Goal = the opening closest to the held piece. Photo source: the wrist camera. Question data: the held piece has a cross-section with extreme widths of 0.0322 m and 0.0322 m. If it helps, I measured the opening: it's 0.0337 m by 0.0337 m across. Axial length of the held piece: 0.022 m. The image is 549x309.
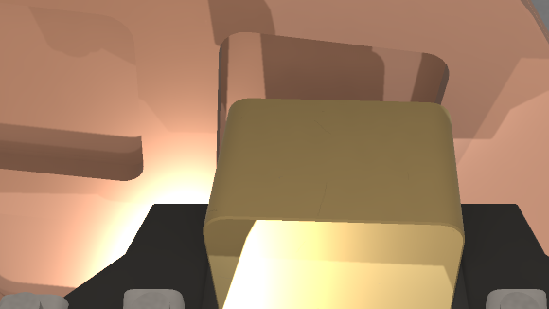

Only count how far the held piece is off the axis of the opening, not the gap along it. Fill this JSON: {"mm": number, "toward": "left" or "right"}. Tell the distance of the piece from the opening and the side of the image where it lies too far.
{"mm": 2.5, "toward": "right"}
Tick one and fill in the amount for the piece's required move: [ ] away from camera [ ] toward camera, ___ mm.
Toward camera, 5.1 mm
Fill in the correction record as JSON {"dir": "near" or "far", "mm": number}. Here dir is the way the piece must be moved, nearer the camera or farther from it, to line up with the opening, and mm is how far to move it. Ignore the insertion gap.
{"dir": "near", "mm": 5.1}
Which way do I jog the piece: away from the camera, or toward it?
toward
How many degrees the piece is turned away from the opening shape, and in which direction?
7° counterclockwise
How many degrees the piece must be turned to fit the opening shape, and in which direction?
7° clockwise
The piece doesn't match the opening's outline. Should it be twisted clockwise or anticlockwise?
clockwise
